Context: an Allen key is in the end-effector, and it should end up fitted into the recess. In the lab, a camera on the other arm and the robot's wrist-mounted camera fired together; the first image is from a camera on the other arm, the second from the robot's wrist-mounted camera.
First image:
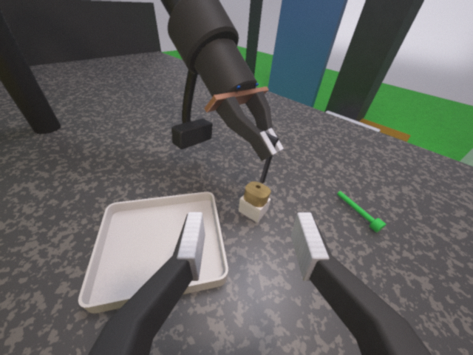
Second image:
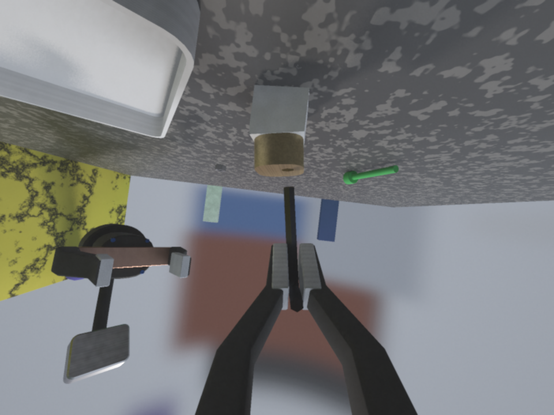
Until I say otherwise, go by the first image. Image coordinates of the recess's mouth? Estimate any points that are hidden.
[258, 186]
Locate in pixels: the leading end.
[261, 182]
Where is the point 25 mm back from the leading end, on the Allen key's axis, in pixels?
[266, 166]
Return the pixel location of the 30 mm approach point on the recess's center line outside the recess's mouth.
[262, 168]
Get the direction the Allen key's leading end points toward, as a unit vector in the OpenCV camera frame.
[-0.17, 0.81, 0.56]
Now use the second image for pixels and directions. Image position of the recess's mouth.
[287, 170]
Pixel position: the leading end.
[288, 187]
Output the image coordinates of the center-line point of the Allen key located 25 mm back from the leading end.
[290, 227]
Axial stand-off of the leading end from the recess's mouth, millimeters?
10.0 mm
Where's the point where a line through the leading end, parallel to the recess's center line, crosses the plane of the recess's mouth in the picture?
[288, 171]
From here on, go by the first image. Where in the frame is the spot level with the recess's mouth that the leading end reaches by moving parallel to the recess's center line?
[260, 187]
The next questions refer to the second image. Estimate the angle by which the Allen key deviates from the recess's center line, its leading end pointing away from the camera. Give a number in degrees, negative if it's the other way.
-1
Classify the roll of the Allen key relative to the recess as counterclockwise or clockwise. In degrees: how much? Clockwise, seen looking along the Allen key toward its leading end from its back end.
Unclear from this view: probably between 35 degrees clockwise and 5 degrees counterclockwise. A closer look or another angle would help.
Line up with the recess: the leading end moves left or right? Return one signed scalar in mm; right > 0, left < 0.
-0.5
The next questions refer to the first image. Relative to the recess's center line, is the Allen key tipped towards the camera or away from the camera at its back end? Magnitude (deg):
away, 2 degrees
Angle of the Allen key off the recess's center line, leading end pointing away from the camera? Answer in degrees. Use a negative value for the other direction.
-2
